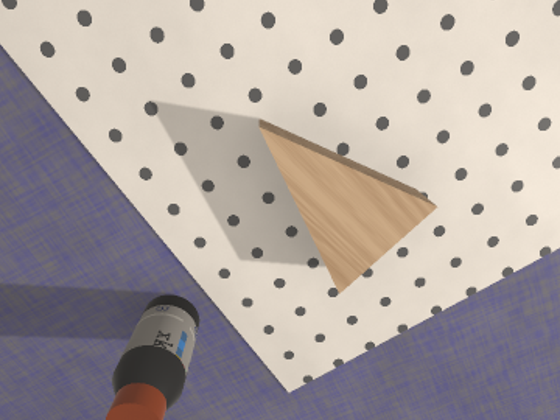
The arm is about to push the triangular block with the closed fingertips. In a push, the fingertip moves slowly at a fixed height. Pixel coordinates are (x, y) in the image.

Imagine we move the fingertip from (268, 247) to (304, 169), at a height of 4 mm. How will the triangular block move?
It slides, and turns clockwise by about 30° (seen from above).
